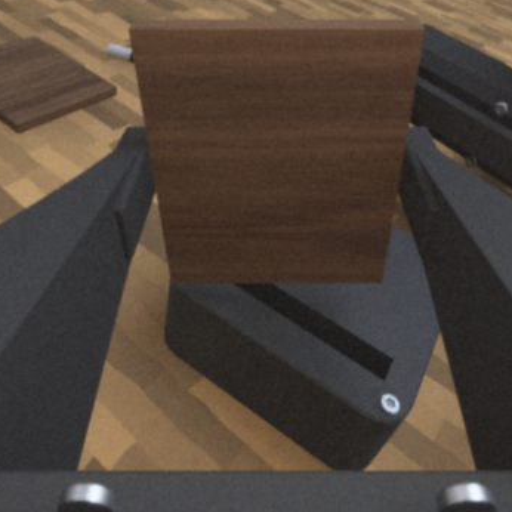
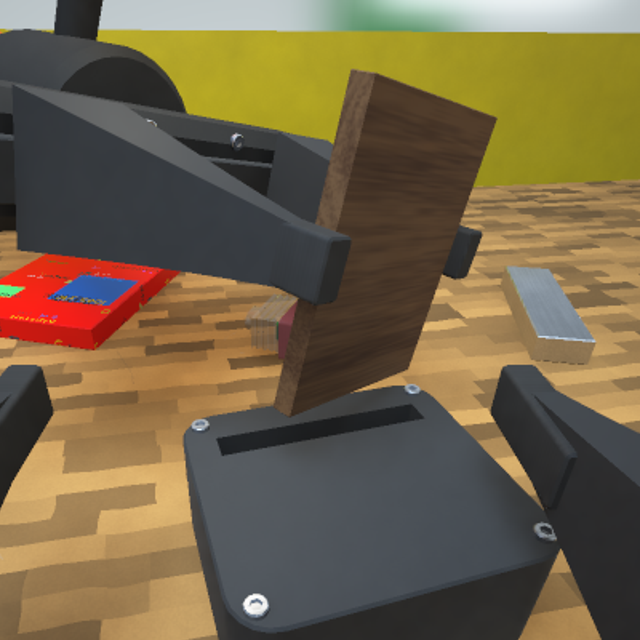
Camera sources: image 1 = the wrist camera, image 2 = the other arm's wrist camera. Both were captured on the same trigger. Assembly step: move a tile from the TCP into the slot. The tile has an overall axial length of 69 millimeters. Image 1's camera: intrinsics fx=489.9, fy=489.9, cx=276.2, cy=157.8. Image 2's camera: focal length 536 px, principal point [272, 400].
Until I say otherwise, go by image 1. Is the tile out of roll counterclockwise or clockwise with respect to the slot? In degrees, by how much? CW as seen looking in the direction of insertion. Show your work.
Across its leading end, its midline runs from [173, 276] to [380, 276]
Matched to the slot, that would run from [194, 240] to [374, 319]
So it's rolled about 30° counterclockwise
Final answer: counterclockwise, 30°

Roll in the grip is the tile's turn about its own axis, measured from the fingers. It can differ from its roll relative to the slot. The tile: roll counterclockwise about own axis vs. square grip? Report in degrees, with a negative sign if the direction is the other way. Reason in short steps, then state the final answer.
Across its leading end, its midline runs from [173, 276] to [380, 276]
Square in the fingers, that would run from [173, 276] to [380, 276]
So it's rolled about 0°
Final answer: 0

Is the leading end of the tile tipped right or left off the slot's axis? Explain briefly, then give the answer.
Leading end at [276, 276]
50 mm back along its center line: [276, 110]
If it were straight, that would be at [324, 123]
The difference has a component of 50.4 px left
At about 4.74 px/mm, that's 50.4 / 4.74 = 10.6 mm
Its tail end leans asin(10.6 / 50) = 12° that way, so its leading end points right
Final answer: right

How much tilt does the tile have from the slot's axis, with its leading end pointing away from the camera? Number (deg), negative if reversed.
-1
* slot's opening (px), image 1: [295, 310]
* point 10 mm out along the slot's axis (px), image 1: [303, 288]
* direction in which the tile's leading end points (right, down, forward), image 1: [0.00, 0.84, 0.55]
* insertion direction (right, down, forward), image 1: [-0.20, 0.78, 0.60]
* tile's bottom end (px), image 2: [349, 386]
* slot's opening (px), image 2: [323, 428]
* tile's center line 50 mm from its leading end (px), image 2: [407, 191]
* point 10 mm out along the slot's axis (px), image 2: [325, 397]
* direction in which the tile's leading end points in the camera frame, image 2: [-0.20, 0.86, 0.47]
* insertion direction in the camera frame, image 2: [0.00, 0.83, 0.56]
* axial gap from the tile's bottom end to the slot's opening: 10.9 mm
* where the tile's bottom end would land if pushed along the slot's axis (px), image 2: [345, 419]
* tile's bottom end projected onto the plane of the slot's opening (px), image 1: [268, 300]
